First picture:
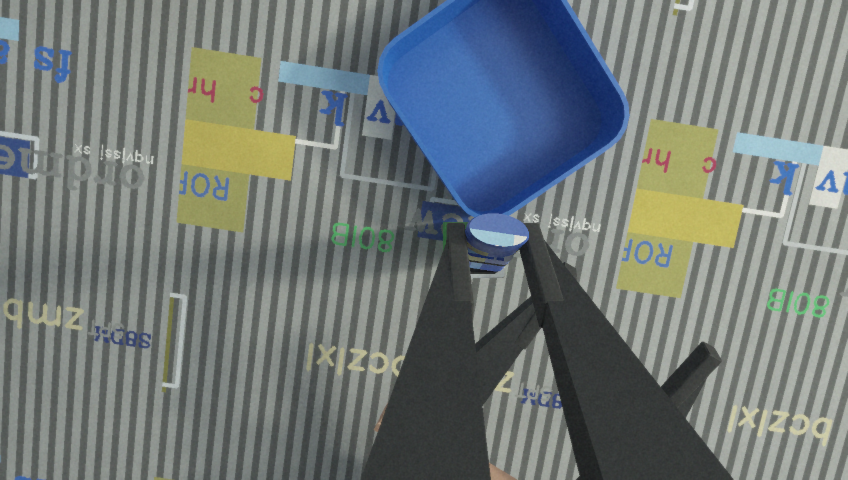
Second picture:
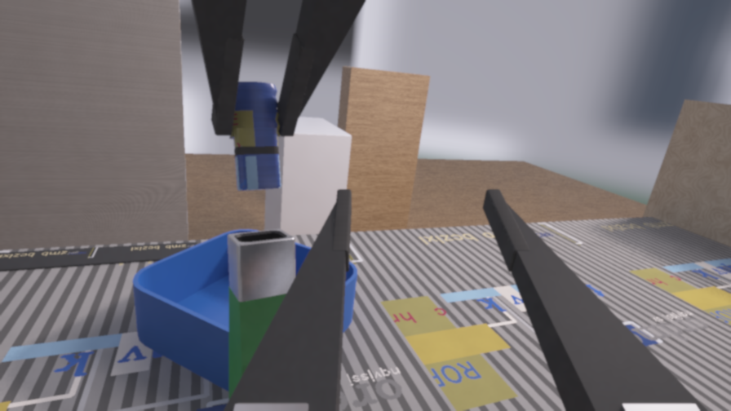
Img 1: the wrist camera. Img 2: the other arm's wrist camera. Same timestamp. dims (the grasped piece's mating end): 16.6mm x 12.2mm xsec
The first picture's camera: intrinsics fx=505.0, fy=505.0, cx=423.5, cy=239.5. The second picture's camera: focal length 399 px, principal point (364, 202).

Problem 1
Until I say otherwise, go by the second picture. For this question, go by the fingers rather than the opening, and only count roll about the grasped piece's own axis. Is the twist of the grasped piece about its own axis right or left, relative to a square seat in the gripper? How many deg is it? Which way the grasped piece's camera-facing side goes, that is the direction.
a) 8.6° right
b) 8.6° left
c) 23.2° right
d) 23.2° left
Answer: b
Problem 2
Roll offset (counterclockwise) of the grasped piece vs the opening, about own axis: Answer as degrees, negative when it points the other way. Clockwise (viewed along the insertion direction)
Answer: -8.6
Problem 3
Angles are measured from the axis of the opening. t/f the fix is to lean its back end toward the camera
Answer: true
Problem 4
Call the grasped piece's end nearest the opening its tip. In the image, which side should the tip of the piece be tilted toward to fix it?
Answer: Left
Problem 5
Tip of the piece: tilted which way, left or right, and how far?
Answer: 2.2° to the right
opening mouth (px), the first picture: (478, 256)
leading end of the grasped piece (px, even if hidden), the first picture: (483, 254)
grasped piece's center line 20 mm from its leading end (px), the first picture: (489, 244)
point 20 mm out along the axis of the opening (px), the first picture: (483, 255)
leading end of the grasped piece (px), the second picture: (259, 189)
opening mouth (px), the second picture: (260, 236)
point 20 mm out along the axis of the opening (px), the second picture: (259, 188)
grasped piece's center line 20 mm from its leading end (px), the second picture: (255, 140)
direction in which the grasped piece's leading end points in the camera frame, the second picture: [0.06, 1.00, 0.03]
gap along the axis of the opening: 19.3 mm
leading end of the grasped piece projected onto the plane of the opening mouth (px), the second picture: (260, 235)
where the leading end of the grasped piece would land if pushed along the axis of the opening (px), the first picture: (478, 255)
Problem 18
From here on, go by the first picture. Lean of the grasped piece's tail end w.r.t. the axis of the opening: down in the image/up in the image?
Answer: up
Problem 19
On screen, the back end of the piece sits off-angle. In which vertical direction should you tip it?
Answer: Down
